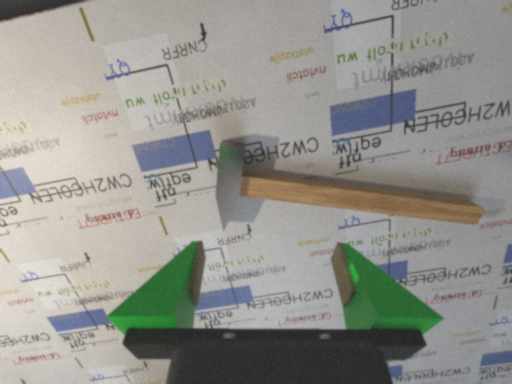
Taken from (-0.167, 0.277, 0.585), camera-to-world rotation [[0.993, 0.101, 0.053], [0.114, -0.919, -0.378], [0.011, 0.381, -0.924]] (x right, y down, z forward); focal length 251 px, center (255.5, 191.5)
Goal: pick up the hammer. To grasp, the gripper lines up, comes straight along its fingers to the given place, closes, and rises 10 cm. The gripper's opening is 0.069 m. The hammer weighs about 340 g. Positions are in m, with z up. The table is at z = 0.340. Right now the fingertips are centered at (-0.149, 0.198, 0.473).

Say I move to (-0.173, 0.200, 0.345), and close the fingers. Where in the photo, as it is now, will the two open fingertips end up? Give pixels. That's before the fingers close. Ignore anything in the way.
(204, 170) and (273, 171)

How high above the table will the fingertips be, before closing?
0.005 m

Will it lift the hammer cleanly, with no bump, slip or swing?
No

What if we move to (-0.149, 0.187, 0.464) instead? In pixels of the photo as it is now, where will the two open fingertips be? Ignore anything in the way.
(206, 255) and (324, 257)

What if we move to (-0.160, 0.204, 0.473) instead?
(185, 239) and (316, 240)
